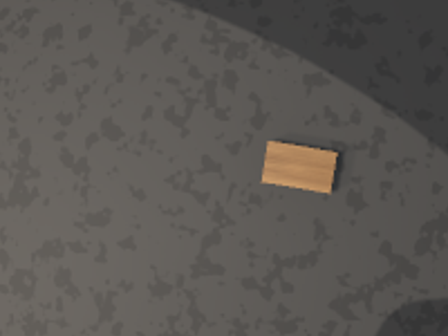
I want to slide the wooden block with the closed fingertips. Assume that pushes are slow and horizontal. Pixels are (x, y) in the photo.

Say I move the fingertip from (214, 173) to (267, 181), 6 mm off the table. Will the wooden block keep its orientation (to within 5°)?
No
